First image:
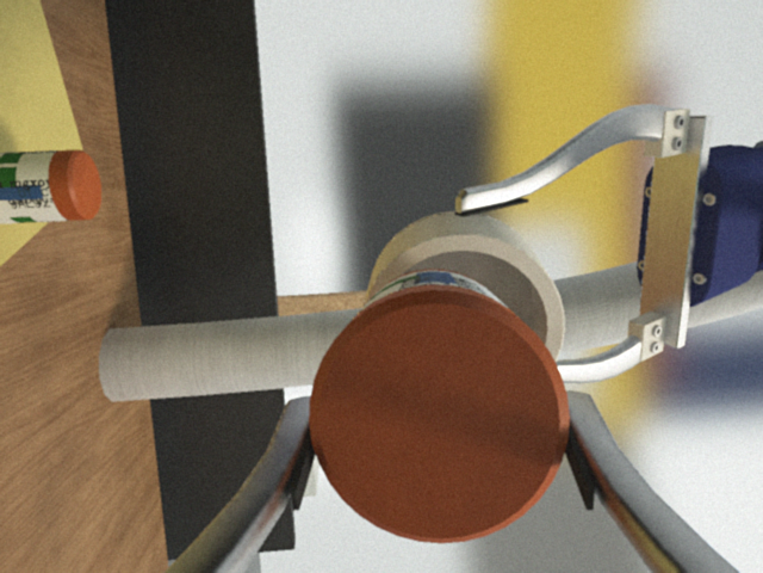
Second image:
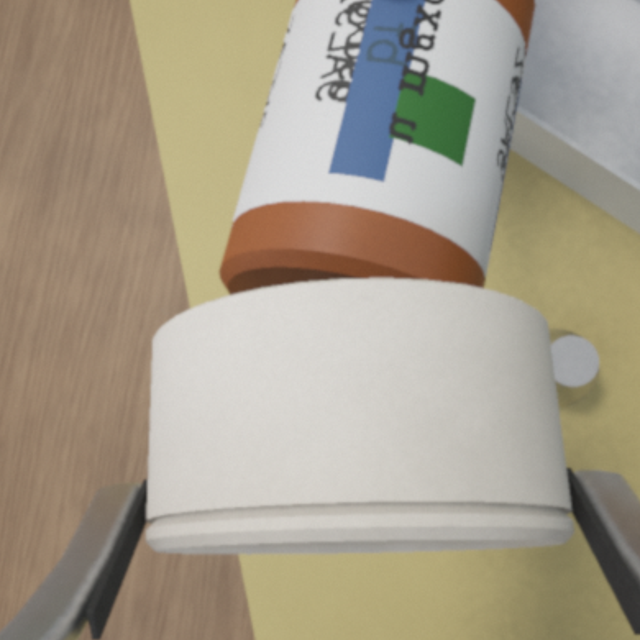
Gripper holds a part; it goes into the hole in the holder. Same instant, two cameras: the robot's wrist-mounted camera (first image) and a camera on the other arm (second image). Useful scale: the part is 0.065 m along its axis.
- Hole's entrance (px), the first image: (461, 332)
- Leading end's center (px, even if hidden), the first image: (432, 346)
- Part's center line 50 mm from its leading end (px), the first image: (435, 396)
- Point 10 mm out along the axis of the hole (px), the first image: (463, 347)
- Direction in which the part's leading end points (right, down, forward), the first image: [0.08, -0.09, 0.99]
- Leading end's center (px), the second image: (342, 316)
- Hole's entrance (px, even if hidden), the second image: (346, 347)
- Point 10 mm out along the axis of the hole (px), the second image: (344, 286)
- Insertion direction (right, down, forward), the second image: [0.02, 0.95, -0.30]
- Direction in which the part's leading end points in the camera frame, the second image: [-0.24, 0.93, -0.27]
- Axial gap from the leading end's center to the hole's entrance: 8 mm
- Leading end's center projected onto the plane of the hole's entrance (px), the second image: (344, 361)
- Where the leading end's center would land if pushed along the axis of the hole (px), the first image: (432, 334)

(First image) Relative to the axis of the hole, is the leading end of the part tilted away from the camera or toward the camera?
Away

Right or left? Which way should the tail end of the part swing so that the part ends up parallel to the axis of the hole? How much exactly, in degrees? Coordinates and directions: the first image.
Left, 1°

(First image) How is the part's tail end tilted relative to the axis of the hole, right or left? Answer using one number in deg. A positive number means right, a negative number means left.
1

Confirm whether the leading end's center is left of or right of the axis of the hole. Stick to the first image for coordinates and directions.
Left

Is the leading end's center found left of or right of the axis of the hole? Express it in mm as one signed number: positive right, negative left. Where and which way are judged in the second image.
-1

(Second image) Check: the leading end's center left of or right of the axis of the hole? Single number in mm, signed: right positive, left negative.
-1
